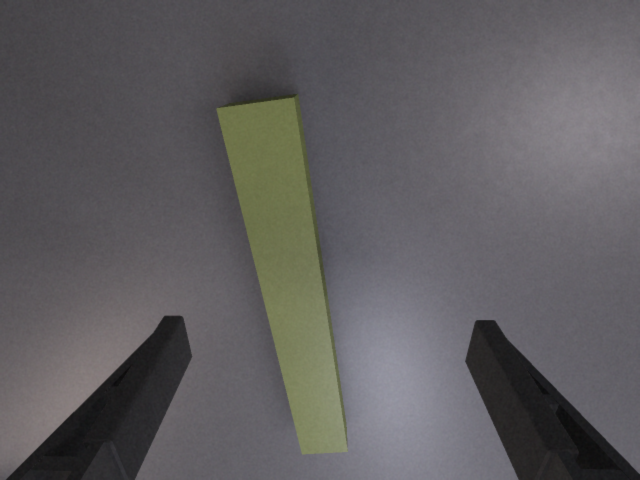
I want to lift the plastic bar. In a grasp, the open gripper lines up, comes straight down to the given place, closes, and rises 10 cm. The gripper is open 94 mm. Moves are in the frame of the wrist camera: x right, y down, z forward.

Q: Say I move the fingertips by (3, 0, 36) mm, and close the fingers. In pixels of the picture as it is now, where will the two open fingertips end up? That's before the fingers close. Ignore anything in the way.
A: (225, 314) and (441, 317)

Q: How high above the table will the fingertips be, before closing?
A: 8 mm

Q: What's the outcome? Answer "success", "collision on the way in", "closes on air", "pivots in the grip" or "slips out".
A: success

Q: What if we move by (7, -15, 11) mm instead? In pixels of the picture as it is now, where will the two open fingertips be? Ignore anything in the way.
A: (217, 288) and (474, 291)

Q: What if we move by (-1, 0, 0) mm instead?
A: (186, 336) and (467, 341)
